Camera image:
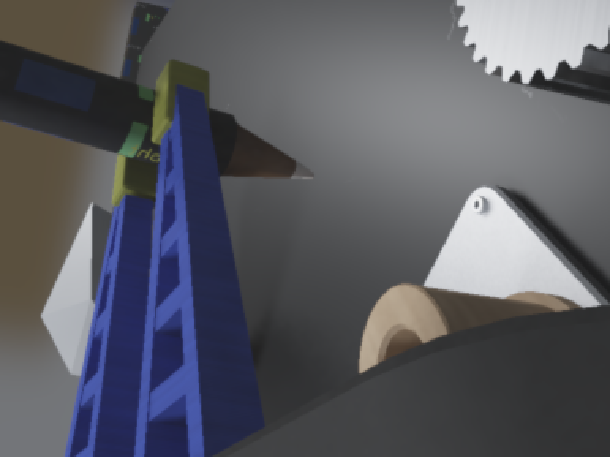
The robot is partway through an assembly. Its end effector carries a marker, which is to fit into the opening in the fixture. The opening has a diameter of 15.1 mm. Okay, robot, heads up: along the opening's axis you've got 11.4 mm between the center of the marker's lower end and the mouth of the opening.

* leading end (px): (312, 175)
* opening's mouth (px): (401, 376)
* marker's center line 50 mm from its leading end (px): (74, 102)
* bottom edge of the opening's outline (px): (397, 425)
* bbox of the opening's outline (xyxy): [378, 328, 427, 427]
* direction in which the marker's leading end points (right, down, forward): [0.91, 0.29, 0.30]
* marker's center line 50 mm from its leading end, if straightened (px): (65, 129)
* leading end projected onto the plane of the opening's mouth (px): (364, 184)

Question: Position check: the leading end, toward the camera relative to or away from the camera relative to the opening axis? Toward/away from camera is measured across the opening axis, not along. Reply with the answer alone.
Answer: away

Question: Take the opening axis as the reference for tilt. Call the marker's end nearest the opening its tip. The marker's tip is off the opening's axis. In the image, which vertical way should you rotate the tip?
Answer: Up

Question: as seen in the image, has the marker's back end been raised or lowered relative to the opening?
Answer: it's been raised.

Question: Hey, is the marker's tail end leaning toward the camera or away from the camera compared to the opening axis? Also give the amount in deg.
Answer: toward, 8°

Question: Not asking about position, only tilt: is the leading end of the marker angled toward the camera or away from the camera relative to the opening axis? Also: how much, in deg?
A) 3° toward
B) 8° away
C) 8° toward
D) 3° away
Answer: B
